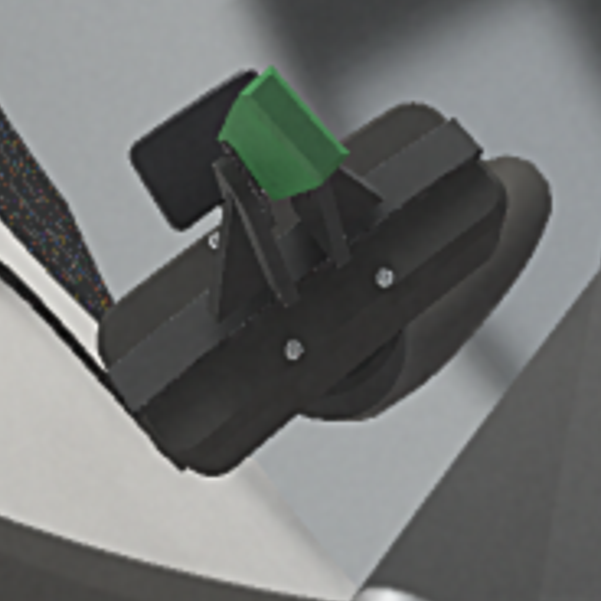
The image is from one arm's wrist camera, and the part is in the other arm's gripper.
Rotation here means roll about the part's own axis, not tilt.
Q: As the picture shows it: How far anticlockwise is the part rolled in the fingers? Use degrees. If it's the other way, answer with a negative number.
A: 12
